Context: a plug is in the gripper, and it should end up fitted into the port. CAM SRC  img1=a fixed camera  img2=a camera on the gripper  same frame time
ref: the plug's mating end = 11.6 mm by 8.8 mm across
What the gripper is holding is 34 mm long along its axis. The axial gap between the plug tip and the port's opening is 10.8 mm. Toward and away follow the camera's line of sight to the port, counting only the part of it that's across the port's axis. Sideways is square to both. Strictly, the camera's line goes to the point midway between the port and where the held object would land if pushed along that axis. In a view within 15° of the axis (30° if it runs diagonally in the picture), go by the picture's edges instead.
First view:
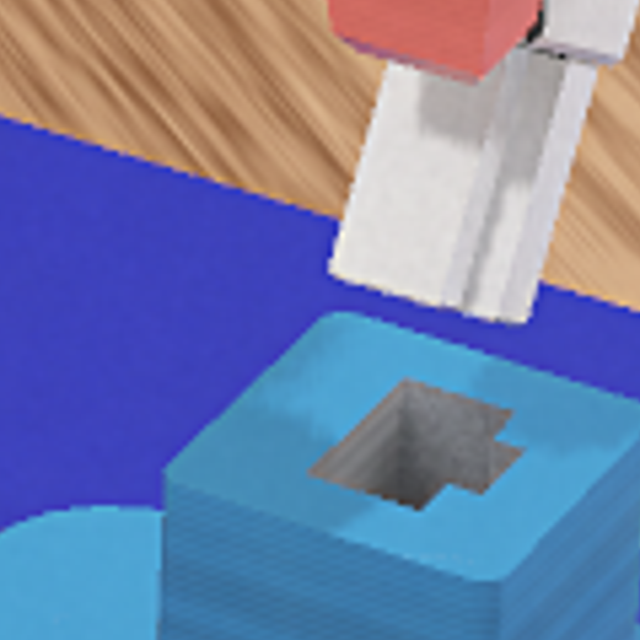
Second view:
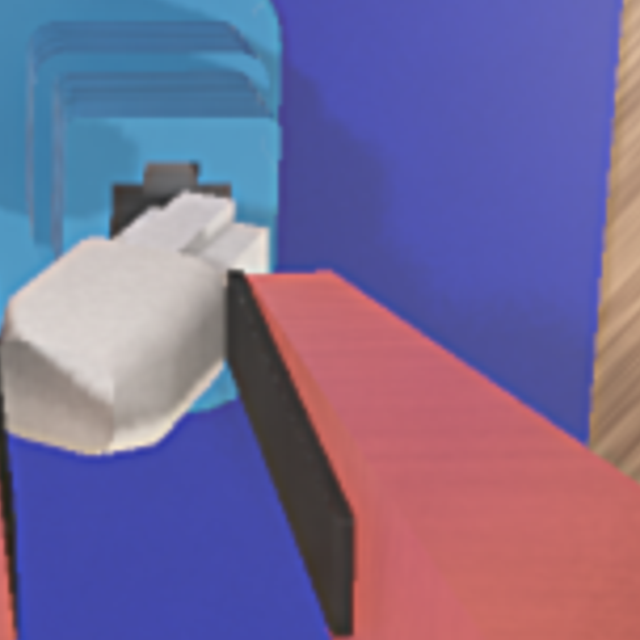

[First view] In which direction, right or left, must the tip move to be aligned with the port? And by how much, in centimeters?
0.0 cm
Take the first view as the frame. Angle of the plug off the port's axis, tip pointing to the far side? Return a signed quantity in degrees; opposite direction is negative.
-28
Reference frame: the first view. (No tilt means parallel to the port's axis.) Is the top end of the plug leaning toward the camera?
No
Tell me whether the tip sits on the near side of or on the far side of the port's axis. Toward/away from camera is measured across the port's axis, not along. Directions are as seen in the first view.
near side
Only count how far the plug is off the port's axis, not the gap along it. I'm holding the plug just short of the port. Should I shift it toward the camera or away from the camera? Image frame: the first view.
I should shift it away from the camera.
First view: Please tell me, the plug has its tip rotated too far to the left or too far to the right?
Too far to the left.
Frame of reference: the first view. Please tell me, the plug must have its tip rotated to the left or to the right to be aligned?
To the right.
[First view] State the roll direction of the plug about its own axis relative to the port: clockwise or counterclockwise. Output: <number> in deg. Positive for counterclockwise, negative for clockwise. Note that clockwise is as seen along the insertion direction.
+1
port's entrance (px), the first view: x=412, y=443
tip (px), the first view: x=419, y=297
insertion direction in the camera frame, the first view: [-0.05, 0.87, 0.49]
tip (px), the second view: x=209, y=249
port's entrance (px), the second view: x=170, y=215
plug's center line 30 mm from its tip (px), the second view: x=74, y=376
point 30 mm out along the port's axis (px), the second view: x=220, y=347
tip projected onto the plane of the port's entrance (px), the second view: x=192, y=208
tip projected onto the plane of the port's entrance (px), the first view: x=407, y=465
